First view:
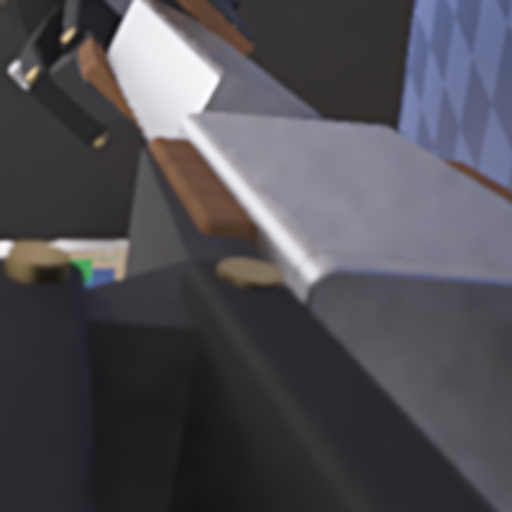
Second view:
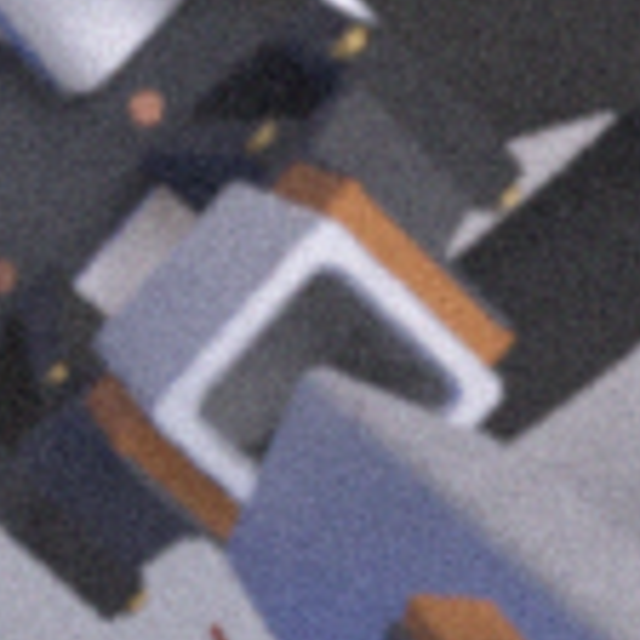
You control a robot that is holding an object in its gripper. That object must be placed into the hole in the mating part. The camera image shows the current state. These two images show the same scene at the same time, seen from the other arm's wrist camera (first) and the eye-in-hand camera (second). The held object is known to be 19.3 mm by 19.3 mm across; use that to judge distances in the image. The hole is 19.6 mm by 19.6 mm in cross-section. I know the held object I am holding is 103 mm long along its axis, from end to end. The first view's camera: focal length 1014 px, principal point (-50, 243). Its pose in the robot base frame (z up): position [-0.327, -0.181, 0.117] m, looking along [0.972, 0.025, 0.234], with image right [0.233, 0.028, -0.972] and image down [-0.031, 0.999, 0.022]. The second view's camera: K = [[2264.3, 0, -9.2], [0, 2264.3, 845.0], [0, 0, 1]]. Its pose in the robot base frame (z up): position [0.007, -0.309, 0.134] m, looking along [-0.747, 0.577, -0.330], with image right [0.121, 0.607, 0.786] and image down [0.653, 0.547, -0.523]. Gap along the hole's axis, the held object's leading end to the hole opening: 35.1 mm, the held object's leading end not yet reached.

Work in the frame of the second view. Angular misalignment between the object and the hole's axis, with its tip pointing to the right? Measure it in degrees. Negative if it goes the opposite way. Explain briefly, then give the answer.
Tip at (361, 505)
20 mm back along its center line: (410, 557)
If it were straight, that would be at (415, 555)
The difference has a component of 4.8 px to the left
At about 12.36 px/mm, that's 4.8 / 12.36 = 0.4 mm
Its tail end leans asin(0.4 / 20) = 1° that way, so its tip points to the right
=> +1
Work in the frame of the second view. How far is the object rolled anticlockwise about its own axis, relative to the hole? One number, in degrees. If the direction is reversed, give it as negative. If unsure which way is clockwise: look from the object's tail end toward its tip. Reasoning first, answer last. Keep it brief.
Across its tip, its midline runs from (315, 604) to (408, 403)
Matched to the hole, that would run from (285, 585) to (438, 423)
So it's rolled about 20° anticlockwise
=> +20
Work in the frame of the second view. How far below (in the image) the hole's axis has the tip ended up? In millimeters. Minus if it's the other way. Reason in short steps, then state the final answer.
Tip at (361, 505), hole at (327, 402)
Gap along the axis ≈ 35.1 mm
Pushed straight in, it lands at (286, 437)
Its miss has a component of 34.8 px toward the bottom of the picture
Scale that way ≈ 9.81 px/mm
Offset = 34.8 / 9.81 = 3.5 mm
=> +3.5
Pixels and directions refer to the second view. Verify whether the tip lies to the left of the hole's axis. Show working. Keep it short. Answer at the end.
Tip at (361, 505), hole at (327, 402)
Gap along the axis ≈ 35.1 mm
Pushed straight in, it lands at (286, 437)
Its miss has a component of 38.8 px to the left
Scale that way ≈ 9.66 px/mm
Offset = 38.8 / 9.66 = 4.0 mm
=> yes
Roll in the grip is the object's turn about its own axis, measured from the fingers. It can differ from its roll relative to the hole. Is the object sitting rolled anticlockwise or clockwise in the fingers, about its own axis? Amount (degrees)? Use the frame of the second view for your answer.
clockwise, 18°
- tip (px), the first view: (245, 149)
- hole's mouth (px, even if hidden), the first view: (269, 220)
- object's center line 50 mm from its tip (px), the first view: (191, 86)
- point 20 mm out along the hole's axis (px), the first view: (233, 177)
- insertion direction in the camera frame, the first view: [-0.03, 0.34, -0.94]
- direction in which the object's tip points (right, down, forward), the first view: [-0.05, 0.35, -0.94]
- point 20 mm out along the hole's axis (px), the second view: (370, 435)
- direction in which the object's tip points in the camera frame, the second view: [-0.05, -0.35, 0.94]
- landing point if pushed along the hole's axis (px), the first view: (312, 219)
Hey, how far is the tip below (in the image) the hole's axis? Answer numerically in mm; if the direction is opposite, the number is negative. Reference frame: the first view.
-0.2
